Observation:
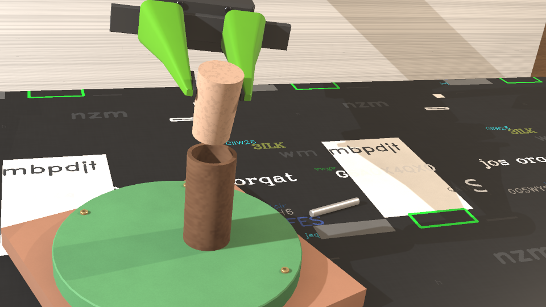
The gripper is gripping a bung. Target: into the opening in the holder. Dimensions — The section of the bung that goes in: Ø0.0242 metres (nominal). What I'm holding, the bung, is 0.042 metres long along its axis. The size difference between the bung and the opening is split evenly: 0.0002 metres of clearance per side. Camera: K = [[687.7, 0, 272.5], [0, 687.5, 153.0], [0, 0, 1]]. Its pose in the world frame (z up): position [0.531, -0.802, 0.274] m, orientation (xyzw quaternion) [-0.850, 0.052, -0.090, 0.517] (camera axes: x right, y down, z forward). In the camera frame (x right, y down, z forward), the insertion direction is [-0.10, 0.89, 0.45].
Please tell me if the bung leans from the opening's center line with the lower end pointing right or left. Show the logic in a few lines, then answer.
Lower end at [211, 134]
30 mm back along its center line: [218, 90]
If it were straight, that would be at [214, 86]
The difference has a component of 4.4 px right
At about 1.78 px/mm, that's 4.4 / 1.78 = 2.5 mm
Its upper end leans asin(2.5 / 30) = 5° that way, so its lower end points left
Answer: left

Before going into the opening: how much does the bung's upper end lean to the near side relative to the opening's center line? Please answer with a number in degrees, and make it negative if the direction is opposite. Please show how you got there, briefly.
Lower end at [211, 134]
30 mm back along its center line: [218, 90]
If it were straight, that would be at [214, 86]
The difference has a component of 3.1 px to the near side
At about 0.66 px/mm, that's 3.1 / 0.66 = 4.7 mm
Its upper end leans asin(4.7 / 30) = 9° that way, so its lower end points to the far side
Answer: 9

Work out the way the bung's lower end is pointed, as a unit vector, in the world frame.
[-0.06, 0.16, -0.98]

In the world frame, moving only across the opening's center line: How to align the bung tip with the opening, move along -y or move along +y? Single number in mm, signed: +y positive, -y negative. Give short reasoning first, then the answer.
Move right ≈ 1.4 mm, along [0.99, -0.13, 0.00]
Move to the far side ≈ -0.2 mm, along [0.13, 0.99, 0.00]
y: 1.4 × -0.13 + -0.2 × 0.99 = -0.4 mm
Answer: -0.4

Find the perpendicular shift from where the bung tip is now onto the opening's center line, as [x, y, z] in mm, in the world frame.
[1.4, -0.4, 0.0]

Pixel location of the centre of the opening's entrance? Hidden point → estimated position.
[212, 153]

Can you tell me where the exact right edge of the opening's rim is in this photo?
[232, 155]

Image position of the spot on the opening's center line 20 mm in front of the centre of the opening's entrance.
[214, 123]

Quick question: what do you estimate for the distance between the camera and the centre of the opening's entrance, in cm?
41.1 cm

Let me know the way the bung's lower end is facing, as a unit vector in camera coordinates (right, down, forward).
[-0.19, 0.80, 0.57]

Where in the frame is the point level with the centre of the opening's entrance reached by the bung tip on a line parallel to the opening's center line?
[209, 153]
